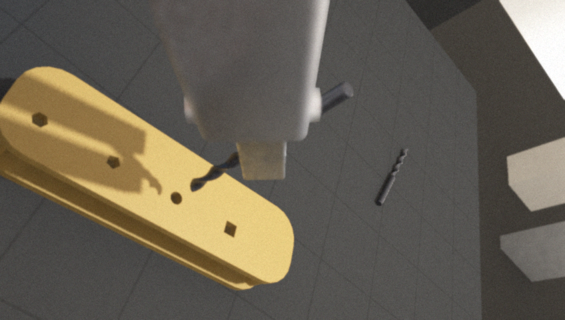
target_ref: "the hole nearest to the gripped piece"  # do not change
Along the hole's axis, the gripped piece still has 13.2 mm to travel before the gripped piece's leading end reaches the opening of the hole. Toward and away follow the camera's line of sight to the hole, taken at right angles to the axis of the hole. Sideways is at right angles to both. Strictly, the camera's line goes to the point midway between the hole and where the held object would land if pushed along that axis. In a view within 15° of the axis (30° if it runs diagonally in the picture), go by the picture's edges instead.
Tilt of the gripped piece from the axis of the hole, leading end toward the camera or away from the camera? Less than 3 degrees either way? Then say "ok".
ok

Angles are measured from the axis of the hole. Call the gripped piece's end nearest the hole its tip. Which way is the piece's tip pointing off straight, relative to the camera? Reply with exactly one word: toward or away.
toward

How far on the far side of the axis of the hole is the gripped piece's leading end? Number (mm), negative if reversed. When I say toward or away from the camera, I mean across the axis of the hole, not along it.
-2

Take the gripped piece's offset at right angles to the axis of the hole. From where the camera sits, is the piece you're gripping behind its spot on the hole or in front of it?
In front

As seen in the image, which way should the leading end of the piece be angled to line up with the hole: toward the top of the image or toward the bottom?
top
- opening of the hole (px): (176, 198)
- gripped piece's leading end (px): (192, 186)
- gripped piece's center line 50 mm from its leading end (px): (306, 114)
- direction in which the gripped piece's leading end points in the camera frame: [-0.68, 0.38, 0.63]
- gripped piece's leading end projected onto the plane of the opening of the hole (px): (170, 198)
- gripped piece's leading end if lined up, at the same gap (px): (198, 186)
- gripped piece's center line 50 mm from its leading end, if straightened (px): (308, 125)
